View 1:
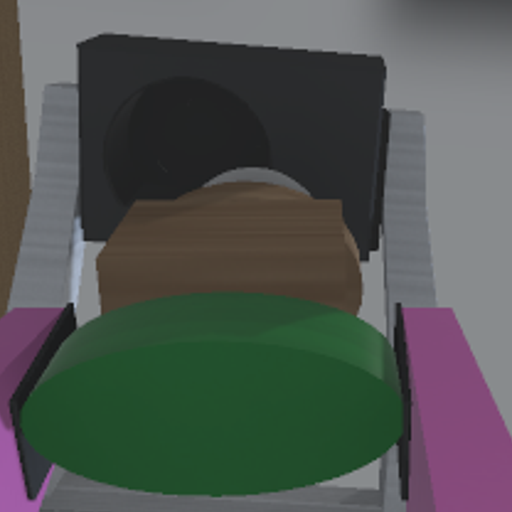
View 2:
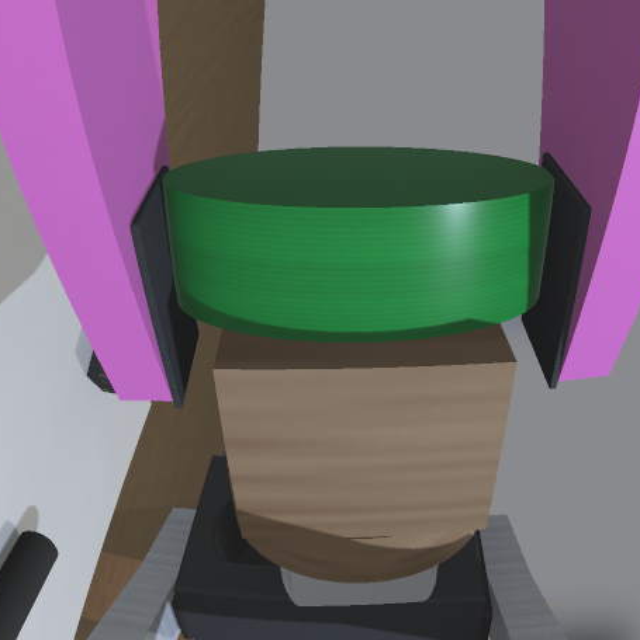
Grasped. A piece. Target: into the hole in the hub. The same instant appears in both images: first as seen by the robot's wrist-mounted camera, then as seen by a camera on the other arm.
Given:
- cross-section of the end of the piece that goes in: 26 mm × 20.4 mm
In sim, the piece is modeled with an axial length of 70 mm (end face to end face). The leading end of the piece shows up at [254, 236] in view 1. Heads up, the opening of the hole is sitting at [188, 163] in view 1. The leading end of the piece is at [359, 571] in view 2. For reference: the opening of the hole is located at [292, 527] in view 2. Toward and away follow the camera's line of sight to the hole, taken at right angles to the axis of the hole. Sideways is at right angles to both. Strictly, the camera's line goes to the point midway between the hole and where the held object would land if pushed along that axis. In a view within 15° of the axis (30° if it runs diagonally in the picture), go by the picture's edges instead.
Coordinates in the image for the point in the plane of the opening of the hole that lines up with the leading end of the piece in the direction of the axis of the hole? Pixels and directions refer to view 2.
[359, 580]
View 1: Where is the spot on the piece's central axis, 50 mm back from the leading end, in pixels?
[230, 348]
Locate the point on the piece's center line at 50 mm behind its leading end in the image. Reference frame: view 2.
[359, 330]
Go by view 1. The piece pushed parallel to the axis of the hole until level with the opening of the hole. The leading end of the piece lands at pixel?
[256, 231]
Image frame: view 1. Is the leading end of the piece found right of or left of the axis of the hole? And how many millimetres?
Right, 16.3 mm
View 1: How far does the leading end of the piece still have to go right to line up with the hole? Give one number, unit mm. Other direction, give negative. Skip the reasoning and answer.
-16.3
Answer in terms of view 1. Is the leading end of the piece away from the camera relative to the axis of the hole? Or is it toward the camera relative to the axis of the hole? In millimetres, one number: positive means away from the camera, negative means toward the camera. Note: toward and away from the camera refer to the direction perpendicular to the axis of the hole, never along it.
6.1
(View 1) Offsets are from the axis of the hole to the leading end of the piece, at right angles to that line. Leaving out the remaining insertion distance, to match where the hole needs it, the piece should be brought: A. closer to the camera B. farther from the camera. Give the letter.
A
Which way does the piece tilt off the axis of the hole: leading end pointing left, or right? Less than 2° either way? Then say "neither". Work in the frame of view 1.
neither
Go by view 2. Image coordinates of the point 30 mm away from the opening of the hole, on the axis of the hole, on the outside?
[276, 407]
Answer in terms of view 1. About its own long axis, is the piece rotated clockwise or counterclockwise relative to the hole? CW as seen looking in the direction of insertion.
Counterclockwise
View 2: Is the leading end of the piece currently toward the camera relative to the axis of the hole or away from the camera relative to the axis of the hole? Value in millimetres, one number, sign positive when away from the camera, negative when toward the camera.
-13.6
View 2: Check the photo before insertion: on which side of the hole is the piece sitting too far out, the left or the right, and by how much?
The right, 10.9 mm
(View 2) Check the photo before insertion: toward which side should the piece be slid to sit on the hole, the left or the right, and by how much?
The left, 10.9 mm
